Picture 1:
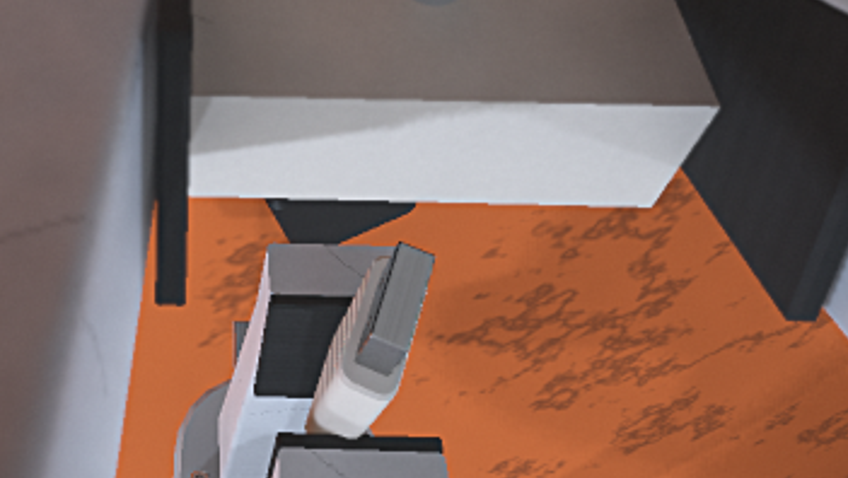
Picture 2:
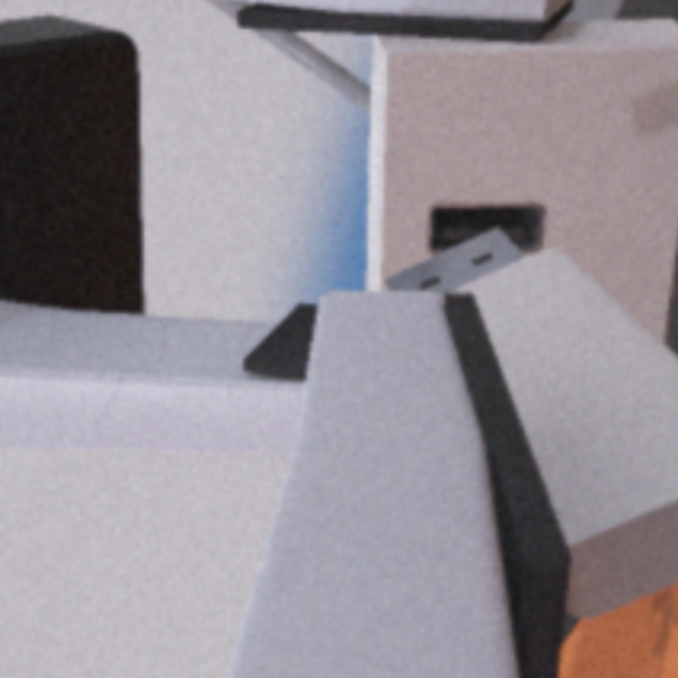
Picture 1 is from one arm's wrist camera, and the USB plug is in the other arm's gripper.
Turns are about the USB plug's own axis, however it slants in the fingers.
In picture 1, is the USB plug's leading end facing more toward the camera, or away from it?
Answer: Toward
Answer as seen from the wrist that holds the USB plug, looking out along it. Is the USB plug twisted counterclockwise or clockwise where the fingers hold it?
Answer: Counterclockwise
